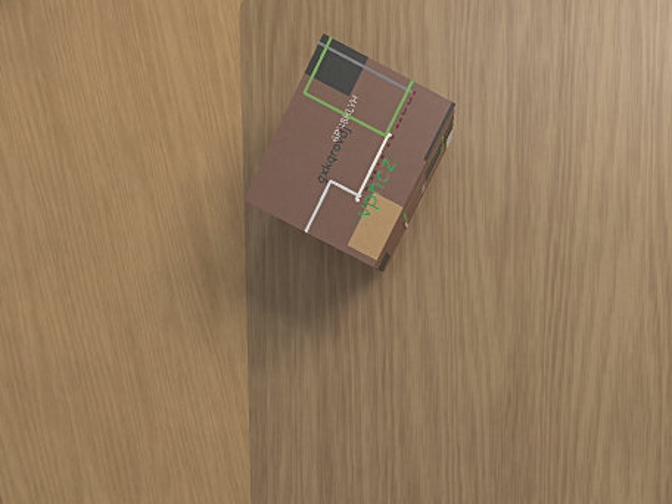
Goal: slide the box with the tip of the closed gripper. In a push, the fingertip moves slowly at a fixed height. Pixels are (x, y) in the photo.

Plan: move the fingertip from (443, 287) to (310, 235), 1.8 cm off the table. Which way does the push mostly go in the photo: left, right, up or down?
left

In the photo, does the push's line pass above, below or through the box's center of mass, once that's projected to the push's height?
Below it

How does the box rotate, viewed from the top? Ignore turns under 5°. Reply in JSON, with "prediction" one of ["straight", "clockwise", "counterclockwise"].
{"prediction": "clockwise"}
